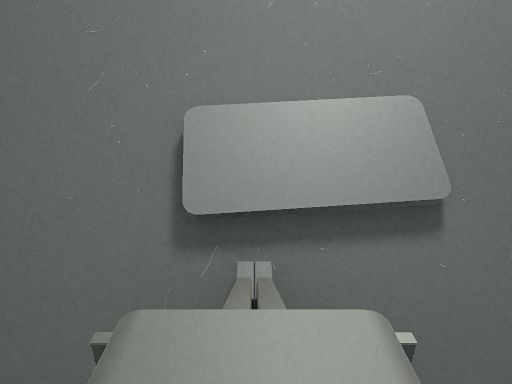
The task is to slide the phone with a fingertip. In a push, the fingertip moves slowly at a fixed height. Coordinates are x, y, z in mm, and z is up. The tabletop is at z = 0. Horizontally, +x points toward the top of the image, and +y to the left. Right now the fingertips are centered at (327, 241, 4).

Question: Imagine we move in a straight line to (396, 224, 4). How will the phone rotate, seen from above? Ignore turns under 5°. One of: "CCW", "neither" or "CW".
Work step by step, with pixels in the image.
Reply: The push goes from (254, 266) to (280, 159).
In the image, it goes mostly up.
The center of mass is at (310, 153).
The push's line passes left of the center of mass.
Pushing up, left of the center of mass, turns it clockwise.
Answer: CW

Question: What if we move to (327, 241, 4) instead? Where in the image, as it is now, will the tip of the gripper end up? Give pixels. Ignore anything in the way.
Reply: (254, 265)

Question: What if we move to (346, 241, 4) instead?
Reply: (254, 232)
